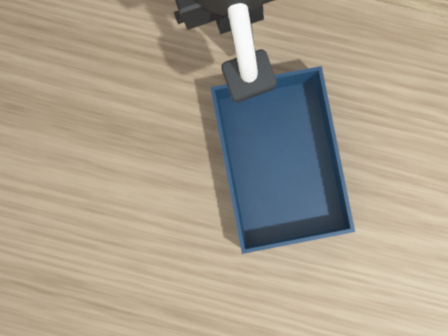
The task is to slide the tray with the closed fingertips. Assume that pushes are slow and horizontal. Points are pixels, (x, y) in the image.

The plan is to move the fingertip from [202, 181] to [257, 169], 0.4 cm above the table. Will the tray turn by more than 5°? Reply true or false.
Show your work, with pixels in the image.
In the image, it goes mostly right.
The center of mass is at [281, 161].
The push's line passes through the center of mass.
Pushing right, through the center of mass, slides it with almost no turn.
Answer: false
